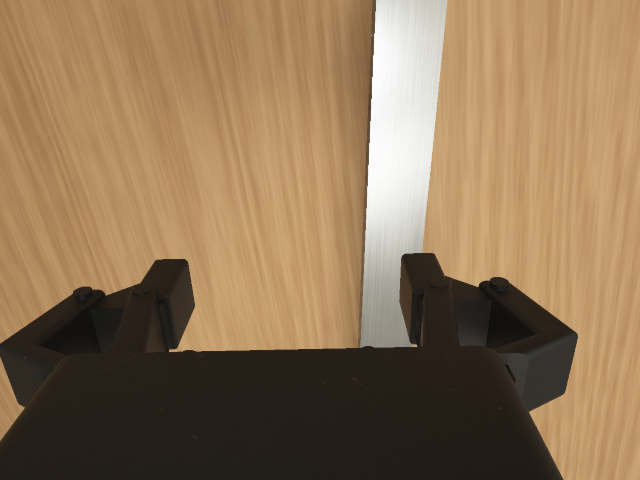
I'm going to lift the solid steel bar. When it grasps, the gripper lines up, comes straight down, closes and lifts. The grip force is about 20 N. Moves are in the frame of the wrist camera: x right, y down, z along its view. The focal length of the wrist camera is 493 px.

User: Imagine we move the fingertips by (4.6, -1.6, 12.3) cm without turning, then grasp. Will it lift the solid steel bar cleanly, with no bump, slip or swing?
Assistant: Yes

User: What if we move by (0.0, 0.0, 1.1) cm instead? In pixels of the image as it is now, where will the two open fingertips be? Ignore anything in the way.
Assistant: (201, 280) and (394, 276)

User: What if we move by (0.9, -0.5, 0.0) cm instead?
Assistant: (223, 267) and (430, 262)

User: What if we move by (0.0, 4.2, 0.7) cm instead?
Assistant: (197, 415) and (395, 411)
